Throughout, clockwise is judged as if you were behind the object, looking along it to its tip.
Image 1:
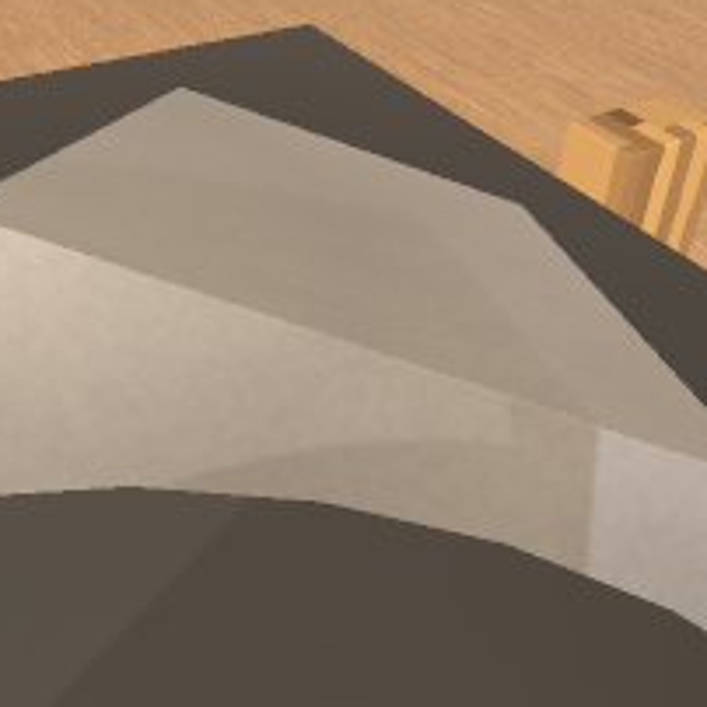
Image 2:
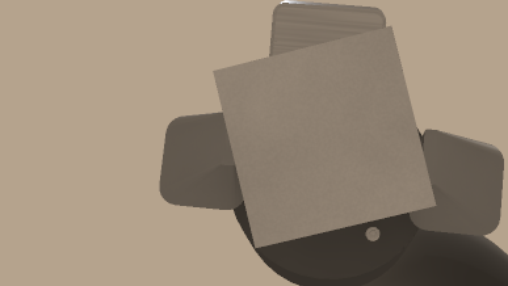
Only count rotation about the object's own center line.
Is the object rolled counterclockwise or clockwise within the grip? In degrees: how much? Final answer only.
clockwise, 19°
